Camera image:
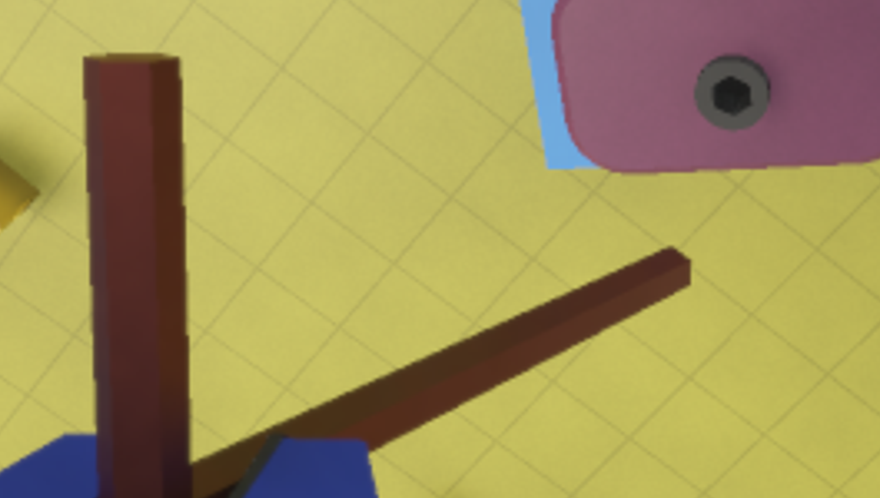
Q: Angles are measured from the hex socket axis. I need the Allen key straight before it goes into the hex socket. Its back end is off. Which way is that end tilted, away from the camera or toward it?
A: Toward the camera.
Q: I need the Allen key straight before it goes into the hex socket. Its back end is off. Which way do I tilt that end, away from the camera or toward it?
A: Away from the camera.
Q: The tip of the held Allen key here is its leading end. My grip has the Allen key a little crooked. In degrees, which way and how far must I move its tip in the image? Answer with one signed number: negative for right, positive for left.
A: 18°
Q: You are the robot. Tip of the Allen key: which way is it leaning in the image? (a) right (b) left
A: a
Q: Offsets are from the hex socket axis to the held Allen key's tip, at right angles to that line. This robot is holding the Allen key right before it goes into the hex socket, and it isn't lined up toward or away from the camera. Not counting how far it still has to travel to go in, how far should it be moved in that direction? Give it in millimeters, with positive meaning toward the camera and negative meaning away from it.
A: +1.0 mm
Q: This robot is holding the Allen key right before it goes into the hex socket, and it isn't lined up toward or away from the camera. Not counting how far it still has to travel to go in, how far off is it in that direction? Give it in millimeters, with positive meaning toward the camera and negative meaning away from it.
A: -1.0 mm
